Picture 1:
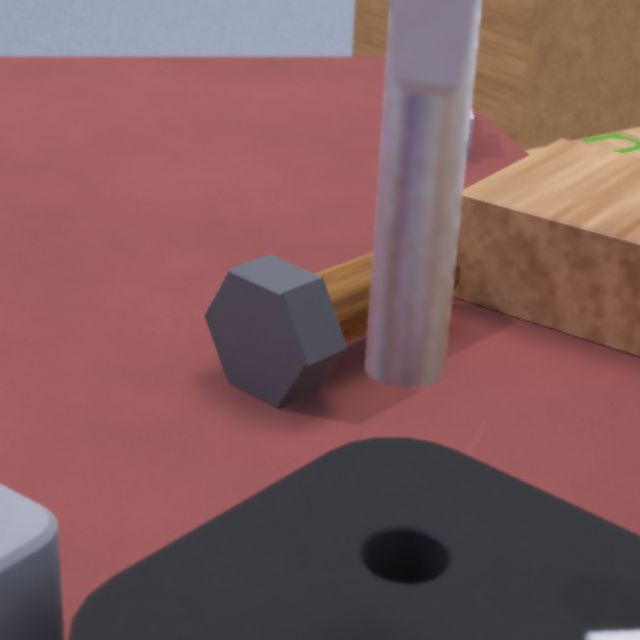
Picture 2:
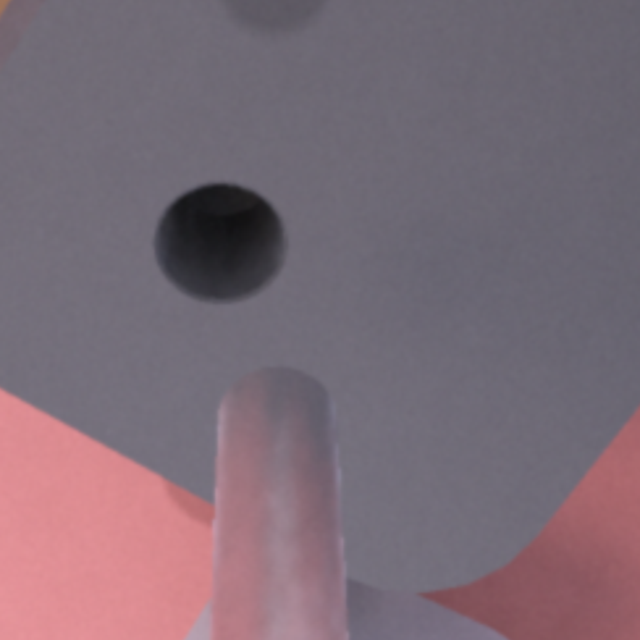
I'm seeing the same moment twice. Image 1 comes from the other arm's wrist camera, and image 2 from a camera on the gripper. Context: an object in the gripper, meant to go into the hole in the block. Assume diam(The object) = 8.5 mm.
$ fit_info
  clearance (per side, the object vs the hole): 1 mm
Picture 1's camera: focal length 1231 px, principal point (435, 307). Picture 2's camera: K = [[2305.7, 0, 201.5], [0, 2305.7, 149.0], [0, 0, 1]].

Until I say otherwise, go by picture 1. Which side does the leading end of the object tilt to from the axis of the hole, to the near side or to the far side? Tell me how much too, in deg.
Near side, 1°
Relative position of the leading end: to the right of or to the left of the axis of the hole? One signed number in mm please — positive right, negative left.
-1.9
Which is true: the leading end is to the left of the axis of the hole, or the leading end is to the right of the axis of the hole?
Left
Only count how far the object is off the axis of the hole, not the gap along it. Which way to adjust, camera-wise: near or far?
Far.
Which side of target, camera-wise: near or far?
Near.
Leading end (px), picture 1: (404, 369)
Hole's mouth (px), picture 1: (405, 554)
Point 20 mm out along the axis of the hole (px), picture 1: (418, 408)
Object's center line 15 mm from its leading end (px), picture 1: (416, 237)
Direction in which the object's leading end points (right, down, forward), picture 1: [-0.09, 0.91, 0.41]
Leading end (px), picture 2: (277, 418)
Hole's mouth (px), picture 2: (221, 243)
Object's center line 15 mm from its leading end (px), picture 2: (278, 528)
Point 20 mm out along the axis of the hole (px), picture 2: (220, 354)
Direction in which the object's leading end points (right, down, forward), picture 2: [0.03, -0.38, 0.93]
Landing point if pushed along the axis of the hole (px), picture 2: (270, 261)
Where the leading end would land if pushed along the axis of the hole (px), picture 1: (388, 573)
